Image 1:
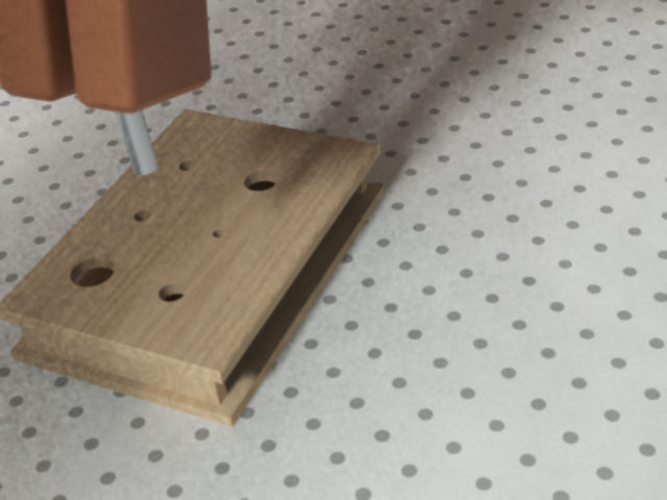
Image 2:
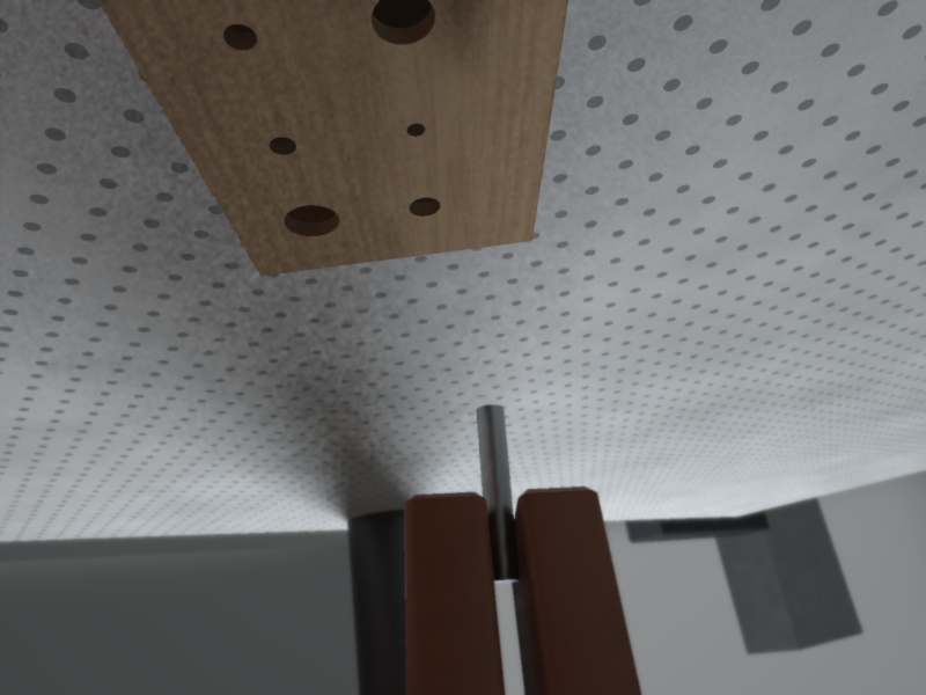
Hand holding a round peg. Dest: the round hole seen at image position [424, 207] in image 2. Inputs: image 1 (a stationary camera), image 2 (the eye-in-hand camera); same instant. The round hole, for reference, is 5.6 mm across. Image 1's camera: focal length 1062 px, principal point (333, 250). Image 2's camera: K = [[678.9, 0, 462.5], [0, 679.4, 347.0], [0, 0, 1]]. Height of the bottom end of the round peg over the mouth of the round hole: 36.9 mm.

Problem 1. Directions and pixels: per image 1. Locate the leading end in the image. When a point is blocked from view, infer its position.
(145, 168)
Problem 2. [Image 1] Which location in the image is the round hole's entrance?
(172, 292)
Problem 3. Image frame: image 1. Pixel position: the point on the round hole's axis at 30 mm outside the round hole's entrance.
(141, 175)
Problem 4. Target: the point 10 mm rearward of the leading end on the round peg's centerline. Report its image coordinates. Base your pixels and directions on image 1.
(131, 119)
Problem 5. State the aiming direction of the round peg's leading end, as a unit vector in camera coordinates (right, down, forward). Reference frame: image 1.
[0.15, 0.79, 0.59]
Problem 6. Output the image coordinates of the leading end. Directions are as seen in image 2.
(490, 409)
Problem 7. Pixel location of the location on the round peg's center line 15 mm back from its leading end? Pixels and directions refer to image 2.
(497, 501)
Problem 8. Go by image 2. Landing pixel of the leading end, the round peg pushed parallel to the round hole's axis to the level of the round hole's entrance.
(459, 220)
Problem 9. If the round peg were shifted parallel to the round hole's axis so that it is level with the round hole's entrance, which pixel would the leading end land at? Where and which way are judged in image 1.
(183, 316)
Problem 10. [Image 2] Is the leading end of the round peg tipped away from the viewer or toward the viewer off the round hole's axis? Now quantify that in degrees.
Away, 2 deg
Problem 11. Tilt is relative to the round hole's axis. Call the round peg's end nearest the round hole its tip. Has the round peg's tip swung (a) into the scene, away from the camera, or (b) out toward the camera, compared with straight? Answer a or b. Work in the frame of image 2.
a
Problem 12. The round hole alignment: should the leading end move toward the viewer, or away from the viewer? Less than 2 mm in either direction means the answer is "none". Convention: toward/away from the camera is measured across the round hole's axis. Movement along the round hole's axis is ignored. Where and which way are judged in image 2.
Toward
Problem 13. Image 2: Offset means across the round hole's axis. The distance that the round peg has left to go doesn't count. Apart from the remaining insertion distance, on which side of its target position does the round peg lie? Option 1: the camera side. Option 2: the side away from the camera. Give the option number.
2
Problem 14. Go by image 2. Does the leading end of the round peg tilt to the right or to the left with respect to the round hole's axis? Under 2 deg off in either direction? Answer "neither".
Right
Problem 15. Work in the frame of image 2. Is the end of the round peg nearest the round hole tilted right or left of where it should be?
right
